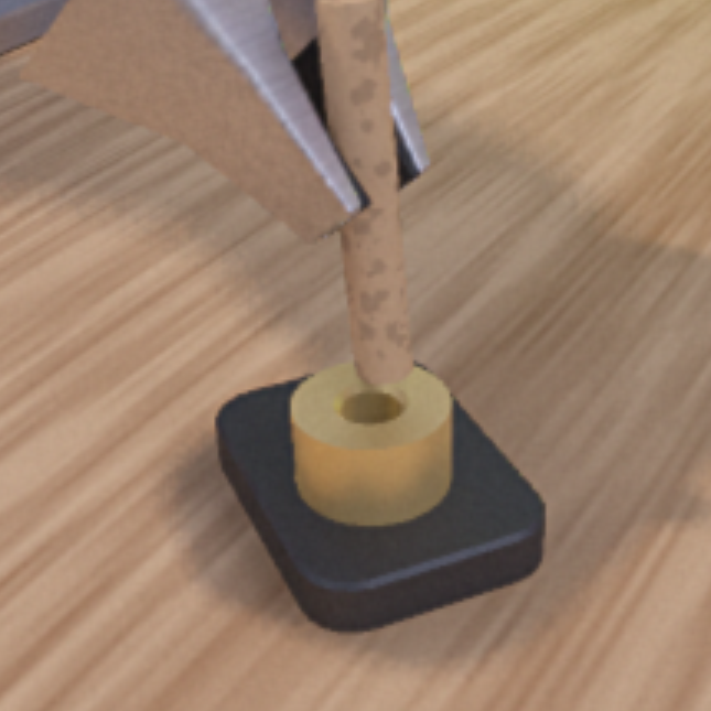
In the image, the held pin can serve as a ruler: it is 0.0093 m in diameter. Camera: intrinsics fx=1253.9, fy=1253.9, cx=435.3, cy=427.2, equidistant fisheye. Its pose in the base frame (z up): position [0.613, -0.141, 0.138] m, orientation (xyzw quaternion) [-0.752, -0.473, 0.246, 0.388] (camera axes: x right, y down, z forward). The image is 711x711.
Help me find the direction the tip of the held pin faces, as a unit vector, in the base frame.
[0.03, 0.05, -1.00]
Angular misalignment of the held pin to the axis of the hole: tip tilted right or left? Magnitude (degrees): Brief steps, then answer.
Tip at [384, 368]
50 mm back along its center line: [355, 69]
If it were straight, that would be at [376, 69]
The difference has a component of 20.5 px left
At about 7.13 px/mm, that's 20.5 / 7.13 = 2.9 mm
Its rear end leans asin(2.9 / 50) = 3° that way, so its tip points right
Final answer: right, 3°
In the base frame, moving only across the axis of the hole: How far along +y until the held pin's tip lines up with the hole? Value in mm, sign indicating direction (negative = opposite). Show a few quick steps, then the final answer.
Move right ≈ -2.3 mm, along [0.38, 0.93, 0.00]
Move to the far side ≈ -2.7 mm, along [-0.93, 0.38, 0.00]
y: -2.3 × 0.93 + -2.7 × 0.38 = -3.2 mm
Final answer: -3.2
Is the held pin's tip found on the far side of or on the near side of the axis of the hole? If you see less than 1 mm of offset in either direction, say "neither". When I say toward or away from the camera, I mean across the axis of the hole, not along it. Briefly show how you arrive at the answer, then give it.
Tip at [384, 368], hole at [370, 402]
Gap along the axis ≈ 4.6 mm
Pushed straight in, it lands at [384, 392]
Its miss has a component of 9.5 px to the far side
Scale that way ≈ 3.48 px/mm
Offset = 9.5 / 3.48 = 2.7 mm
Final answer: far side
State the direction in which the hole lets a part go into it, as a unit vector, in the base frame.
[0.00, 0.00, -1.00]
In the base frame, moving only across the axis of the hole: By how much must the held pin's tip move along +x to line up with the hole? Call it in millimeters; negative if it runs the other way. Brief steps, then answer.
Move right ≈ -2.3 mm, along [0.38, 0.93, 0.00]
Move to the far side ≈ -2.7 mm, along [-0.93, 0.38, 0.00]
x: -2.3 × 0.38 + -2.7 × -0.93 = 1.6 mm
Final answer: 1.6
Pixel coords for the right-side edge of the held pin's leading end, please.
[413, 366]
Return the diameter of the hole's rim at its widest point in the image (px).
62 px
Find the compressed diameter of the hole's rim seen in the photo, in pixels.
35 px
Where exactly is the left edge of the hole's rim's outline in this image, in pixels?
[340, 403]
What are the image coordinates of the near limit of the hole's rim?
[371, 420]
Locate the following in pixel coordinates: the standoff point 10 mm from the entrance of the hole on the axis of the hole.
[368, 349]
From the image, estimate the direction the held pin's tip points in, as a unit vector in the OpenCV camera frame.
[0.06, 0.82, 0.57]
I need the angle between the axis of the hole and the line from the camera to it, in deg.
56°
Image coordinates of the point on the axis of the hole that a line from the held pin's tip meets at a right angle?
[369, 378]
